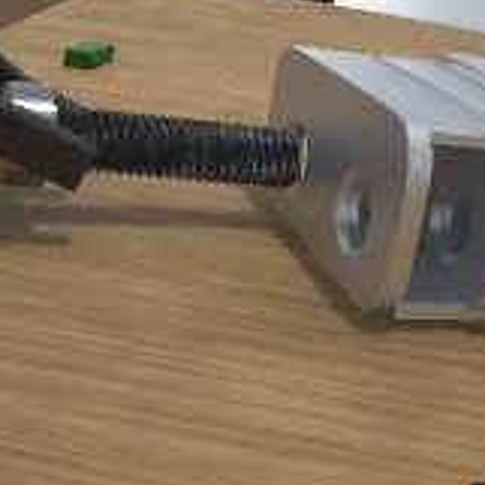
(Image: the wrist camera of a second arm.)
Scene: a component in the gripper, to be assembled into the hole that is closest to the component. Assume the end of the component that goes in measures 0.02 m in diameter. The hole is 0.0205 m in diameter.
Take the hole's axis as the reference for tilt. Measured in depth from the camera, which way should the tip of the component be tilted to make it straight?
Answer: Toward the camera
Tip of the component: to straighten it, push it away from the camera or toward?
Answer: Toward
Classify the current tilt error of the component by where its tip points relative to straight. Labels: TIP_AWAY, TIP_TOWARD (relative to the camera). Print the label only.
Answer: TIP_AWAY
